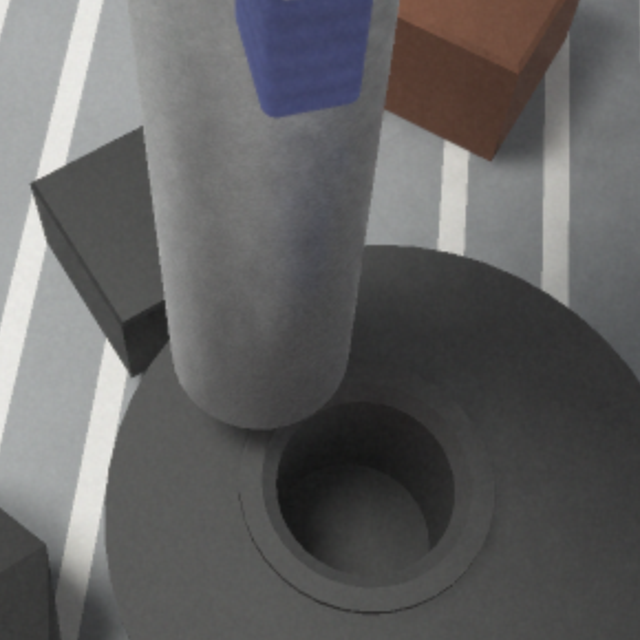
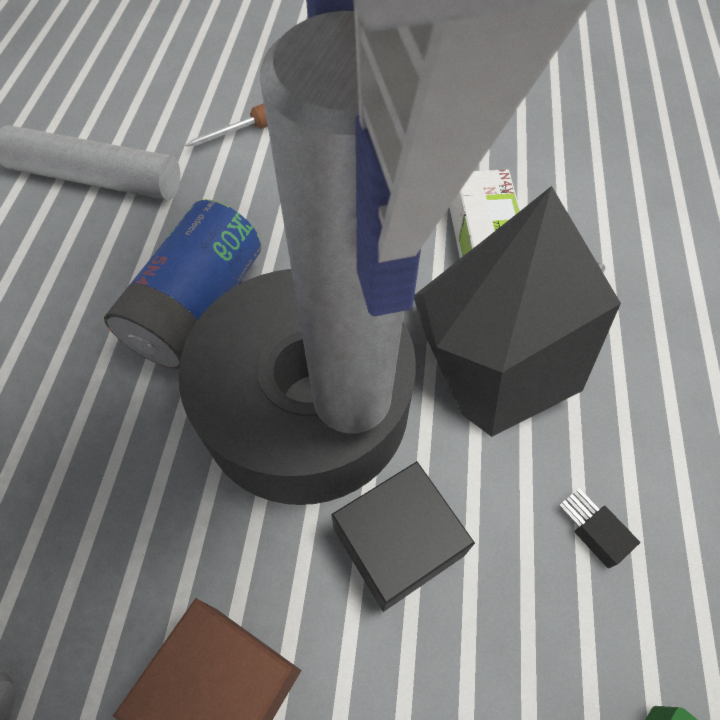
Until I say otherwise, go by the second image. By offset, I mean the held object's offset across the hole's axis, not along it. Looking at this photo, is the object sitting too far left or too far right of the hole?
It's sitting too far right.

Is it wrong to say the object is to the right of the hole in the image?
No

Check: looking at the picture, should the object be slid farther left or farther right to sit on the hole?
Farther left

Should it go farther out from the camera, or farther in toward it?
Farther out from the camera, 17.0 mm.

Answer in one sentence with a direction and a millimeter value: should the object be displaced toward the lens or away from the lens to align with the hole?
It should be displaced 17.0 mm away from the lens.

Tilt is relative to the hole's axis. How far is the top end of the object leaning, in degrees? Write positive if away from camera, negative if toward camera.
-3°

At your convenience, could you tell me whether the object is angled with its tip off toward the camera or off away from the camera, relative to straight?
Away
